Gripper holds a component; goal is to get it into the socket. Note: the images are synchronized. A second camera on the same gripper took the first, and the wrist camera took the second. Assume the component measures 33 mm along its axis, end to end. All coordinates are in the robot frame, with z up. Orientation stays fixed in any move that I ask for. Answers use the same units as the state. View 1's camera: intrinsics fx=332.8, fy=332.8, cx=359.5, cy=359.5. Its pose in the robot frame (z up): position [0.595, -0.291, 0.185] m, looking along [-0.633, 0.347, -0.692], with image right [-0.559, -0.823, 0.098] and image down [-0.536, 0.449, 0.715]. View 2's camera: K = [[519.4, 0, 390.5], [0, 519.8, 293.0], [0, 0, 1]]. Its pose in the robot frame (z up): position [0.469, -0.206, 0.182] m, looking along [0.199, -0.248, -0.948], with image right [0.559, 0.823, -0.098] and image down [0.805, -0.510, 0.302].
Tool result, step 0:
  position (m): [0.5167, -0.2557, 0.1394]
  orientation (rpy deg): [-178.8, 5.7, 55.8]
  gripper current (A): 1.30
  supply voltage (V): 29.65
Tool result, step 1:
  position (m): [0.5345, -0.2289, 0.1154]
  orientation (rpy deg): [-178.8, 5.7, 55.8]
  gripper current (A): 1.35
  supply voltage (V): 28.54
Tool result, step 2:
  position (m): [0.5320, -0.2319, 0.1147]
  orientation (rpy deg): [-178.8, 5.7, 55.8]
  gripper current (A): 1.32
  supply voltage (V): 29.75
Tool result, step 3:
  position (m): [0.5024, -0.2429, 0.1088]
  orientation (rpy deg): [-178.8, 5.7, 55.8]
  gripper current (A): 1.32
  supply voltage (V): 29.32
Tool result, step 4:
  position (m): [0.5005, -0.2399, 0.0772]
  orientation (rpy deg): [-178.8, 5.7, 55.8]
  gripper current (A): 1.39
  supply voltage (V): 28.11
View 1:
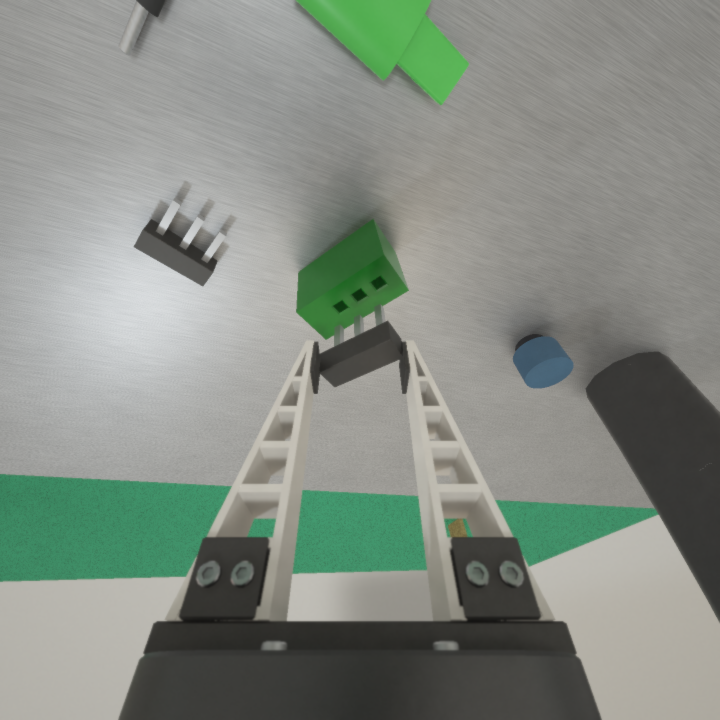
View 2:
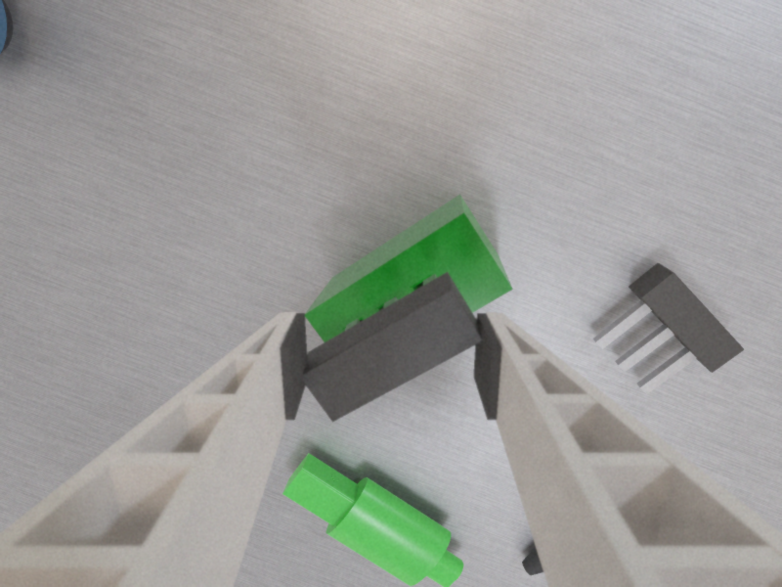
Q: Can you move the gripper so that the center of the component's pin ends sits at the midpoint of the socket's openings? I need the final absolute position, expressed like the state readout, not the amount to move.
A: [0.5047, -0.2444, 0.0664]
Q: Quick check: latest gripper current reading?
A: 1.39 A
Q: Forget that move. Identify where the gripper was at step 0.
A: [0.5167, -0.2557, 0.1394]
